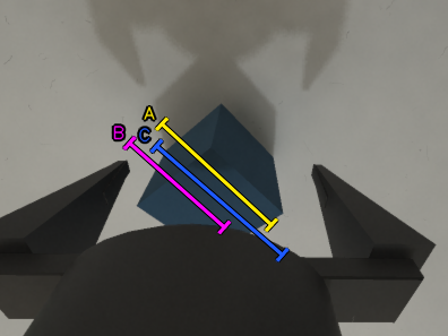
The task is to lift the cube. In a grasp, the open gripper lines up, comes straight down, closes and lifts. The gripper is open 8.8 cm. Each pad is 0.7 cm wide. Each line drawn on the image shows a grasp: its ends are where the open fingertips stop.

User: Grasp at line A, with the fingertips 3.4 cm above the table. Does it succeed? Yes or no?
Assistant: Yes
